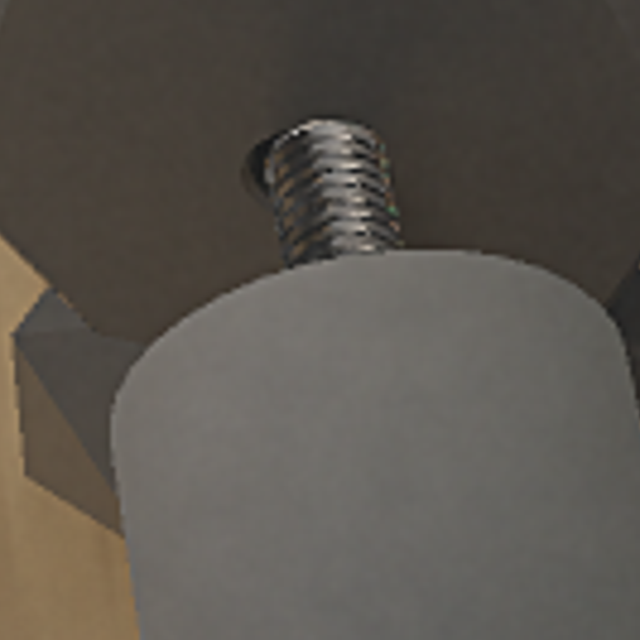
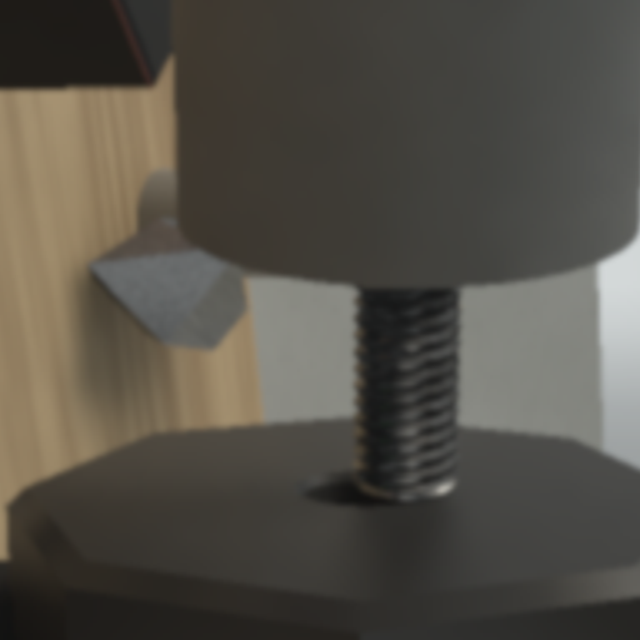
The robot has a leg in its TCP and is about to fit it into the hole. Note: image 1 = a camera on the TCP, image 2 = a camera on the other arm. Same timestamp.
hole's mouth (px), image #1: (317, 177)
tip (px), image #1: (324, 155)
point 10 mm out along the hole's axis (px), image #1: (314, 299)
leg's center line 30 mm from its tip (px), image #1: (396, 544)
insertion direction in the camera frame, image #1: [-0.01, -0.89, 0.46]
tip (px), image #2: (405, 481)
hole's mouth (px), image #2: (362, 488)
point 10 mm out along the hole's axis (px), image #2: (363, 357)
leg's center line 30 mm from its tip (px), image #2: (409, 79)
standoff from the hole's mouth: 1 mm
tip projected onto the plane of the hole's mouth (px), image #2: (405, 491)
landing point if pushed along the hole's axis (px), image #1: (324, 146)
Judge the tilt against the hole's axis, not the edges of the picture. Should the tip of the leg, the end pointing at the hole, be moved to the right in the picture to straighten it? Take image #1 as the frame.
Yes
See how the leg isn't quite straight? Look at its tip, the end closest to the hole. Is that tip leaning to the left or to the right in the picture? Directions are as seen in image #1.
Left
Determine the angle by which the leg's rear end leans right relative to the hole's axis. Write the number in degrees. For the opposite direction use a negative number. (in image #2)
-1
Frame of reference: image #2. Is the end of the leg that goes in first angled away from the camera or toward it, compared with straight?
away
